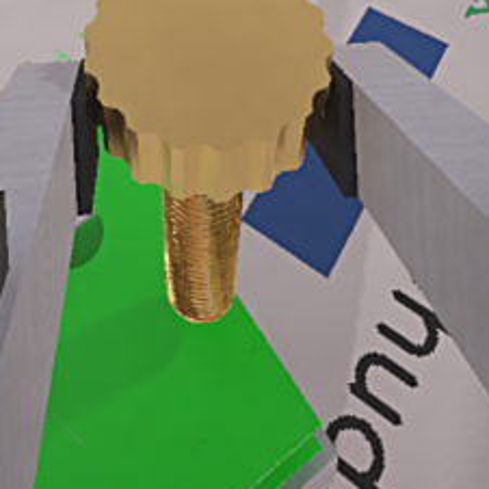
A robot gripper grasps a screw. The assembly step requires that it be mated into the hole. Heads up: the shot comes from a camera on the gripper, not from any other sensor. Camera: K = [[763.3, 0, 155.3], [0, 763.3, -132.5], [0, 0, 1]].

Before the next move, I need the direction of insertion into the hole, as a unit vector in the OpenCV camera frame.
[0.16, 0.66, 0.74]

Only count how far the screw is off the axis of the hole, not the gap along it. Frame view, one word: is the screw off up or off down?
down

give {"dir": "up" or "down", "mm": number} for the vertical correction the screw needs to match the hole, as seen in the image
{"dir": "up", "mm": 12.4}

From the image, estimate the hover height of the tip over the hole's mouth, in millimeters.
9.1 mm

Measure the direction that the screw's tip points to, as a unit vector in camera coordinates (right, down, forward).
[0.03, 0.77, 0.63]

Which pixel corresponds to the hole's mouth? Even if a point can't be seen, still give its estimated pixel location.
[72, 233]

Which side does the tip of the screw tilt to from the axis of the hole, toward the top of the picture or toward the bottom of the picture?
Down

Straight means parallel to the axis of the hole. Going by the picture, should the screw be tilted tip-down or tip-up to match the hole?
tip-up

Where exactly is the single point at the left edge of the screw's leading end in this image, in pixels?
[166, 287]

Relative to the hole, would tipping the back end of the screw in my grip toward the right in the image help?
No

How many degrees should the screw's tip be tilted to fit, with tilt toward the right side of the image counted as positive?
8°

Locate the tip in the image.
[200, 287]

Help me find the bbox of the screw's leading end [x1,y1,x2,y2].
[167, 253, 233, 324]

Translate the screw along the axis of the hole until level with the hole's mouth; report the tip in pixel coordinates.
[206, 300]

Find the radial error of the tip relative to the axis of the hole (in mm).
28.6 mm
